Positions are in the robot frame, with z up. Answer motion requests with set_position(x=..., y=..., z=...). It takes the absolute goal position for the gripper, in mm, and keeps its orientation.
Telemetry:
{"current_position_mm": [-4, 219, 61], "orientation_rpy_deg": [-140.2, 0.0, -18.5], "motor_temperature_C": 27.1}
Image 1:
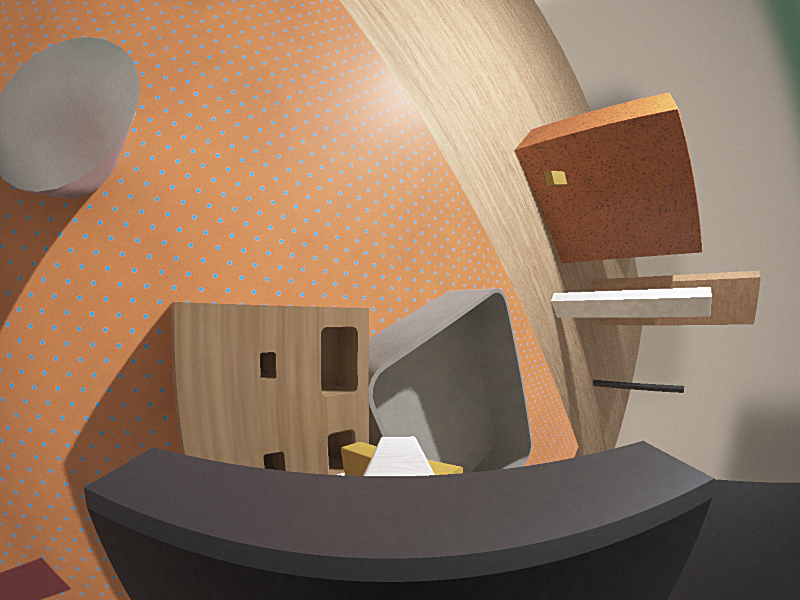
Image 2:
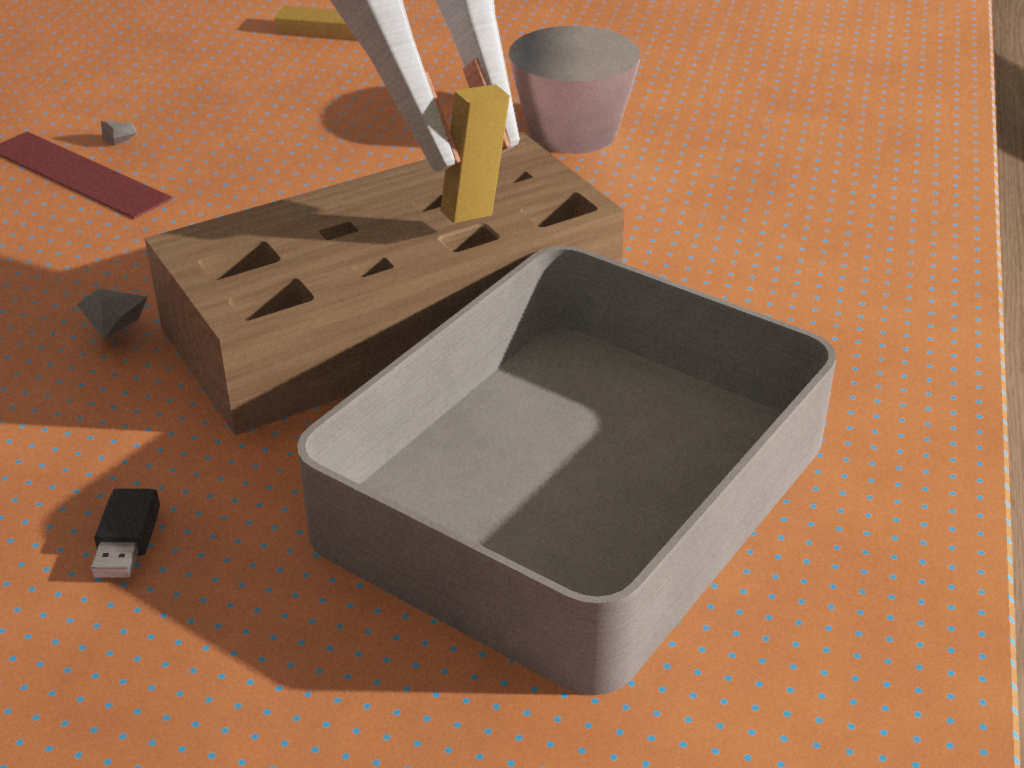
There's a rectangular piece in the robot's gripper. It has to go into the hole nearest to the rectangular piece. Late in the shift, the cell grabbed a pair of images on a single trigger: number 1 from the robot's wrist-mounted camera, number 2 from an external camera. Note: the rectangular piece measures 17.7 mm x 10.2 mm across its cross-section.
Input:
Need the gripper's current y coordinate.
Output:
219 mm
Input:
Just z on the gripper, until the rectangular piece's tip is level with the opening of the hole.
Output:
set_position(x=-4, y=219, z=50)
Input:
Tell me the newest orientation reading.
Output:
[-140.2, 0.0, -18.5]
